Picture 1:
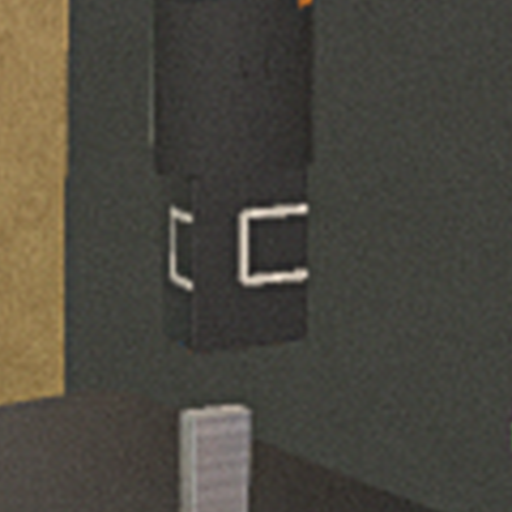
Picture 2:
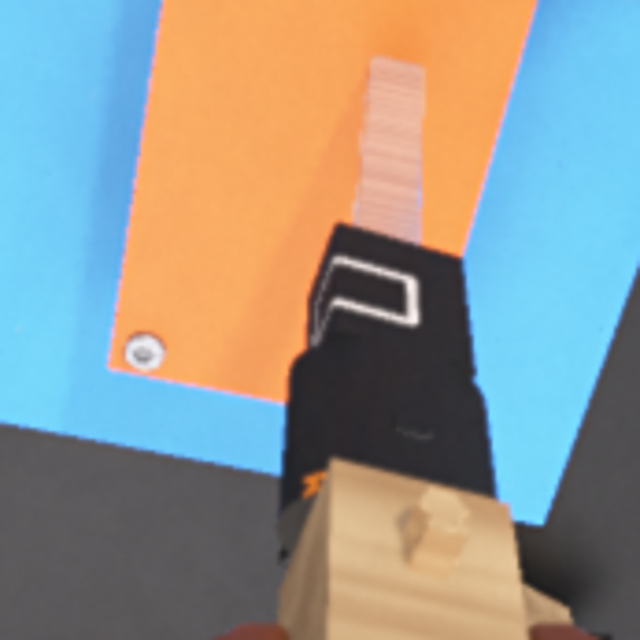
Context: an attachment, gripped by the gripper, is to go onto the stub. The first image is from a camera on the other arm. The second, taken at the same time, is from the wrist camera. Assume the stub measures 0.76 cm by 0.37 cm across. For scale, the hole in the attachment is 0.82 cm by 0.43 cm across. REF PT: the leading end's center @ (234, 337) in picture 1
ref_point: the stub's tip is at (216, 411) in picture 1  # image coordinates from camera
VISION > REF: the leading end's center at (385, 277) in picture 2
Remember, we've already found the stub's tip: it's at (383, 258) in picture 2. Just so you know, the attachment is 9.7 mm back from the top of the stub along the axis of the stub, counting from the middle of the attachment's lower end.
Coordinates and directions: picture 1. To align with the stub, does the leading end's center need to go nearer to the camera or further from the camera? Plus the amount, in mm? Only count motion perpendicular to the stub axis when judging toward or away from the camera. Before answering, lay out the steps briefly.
Picture 1: leading end at (234, 337), stub at (216, 411)
Picture 2: leading end at (385, 277), stub at (383, 258)
Let g be the gap along the axis, d the offset away from picture 1's camera, and s the offset to the right in picture 1
s ≈ 1.9 mm
In picture 1 it looks 8.6 mm out along the axis: 0.97 g + 0.26 d = 8.6
In picture 2 it looks 0.3 mm across the axis (right is positive): -0.62 d - 0.78 s = 0.3
Solving: g = 9.6 mm, d = -2.9 mm
Answer: 2.9 mm further

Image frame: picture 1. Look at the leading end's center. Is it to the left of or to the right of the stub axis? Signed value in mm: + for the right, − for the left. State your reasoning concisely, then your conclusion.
Leading end at (234, 337), stub at (216, 411)
Gap along the axis ≈ 9.7 mm
Pushed straight on, it lands at (232, 417)
Its miss has a component of 16.2 px to the right
Scale that way ≈ 8.53 px/mm
Offset = 16.2 / 8.53 = 1.9 mm
Answer: 1.9

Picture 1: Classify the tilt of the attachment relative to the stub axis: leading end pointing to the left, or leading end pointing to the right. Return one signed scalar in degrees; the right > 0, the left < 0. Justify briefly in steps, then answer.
Leading end at (234, 337)
30 mm back along its center line: (232, 80)
If it were straight, that would be at (243, 79)
The difference has a component of 10.8 px to the left
At about 9.01 px/mm, that's 10.8 / 9.01 = 1.2 mm
Its tail end leans asin(1.2 / 30) = 2° that way, so its leading end points to the right
Answer: 2

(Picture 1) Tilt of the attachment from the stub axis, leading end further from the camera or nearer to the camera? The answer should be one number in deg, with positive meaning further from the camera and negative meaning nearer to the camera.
1

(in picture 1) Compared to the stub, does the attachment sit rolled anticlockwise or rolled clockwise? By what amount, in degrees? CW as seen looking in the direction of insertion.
6° clockwise

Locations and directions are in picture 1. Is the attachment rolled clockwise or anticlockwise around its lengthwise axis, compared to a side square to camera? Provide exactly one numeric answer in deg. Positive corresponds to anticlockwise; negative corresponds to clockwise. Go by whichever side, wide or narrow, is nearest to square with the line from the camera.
22

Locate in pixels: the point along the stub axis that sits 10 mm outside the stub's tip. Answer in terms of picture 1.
(218, 329)

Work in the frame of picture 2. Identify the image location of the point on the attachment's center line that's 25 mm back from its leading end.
(389, 424)

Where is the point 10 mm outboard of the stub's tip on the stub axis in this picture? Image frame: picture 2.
(380, 306)

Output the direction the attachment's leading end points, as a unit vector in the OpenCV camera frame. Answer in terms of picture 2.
[-0.04, -0.53, 0.85]

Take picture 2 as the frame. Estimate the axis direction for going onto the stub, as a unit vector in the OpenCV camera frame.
[0.00, -0.52, 0.85]

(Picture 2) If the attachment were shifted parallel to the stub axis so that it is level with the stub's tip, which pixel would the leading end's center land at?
(387, 232)
